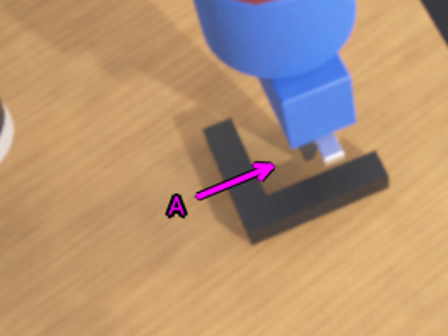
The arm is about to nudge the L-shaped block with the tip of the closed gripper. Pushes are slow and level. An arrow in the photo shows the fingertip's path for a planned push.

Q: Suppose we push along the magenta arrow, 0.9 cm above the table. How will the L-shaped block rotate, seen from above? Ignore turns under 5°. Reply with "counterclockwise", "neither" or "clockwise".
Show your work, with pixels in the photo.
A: The push goes from [198, 196] to [270, 166].
In the photo, it goes mostly right.
The center of mass is at [282, 185].
The push's line passes above the center of mass.
Pushing right, above the center of mass, turns it clockwise.
Answer: clockwise
